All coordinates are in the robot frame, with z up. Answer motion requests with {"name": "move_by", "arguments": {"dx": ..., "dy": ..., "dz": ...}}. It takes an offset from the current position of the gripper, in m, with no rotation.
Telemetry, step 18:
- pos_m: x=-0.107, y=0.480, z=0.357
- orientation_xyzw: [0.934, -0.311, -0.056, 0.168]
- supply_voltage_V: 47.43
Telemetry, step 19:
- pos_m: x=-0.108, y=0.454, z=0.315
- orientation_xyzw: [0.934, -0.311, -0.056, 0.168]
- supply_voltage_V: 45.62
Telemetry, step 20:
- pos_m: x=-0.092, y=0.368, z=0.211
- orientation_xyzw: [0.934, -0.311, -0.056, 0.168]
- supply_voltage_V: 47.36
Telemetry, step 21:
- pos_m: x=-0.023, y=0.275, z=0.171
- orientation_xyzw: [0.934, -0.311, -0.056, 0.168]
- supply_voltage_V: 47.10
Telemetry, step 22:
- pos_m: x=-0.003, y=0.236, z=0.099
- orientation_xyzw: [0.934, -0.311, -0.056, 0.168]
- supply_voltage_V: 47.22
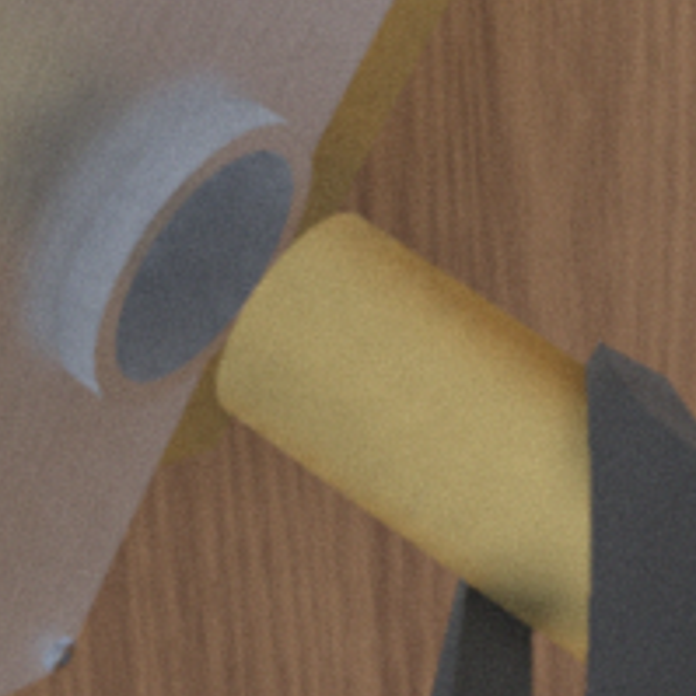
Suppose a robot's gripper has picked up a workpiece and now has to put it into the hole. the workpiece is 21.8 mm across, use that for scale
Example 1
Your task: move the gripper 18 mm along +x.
{"name": "move_by", "arguments": {"dx": 0.018, "dy": 0.000, "dz": 0.000}}
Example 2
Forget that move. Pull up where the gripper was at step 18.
x=-0.107, y=0.480, z=0.357
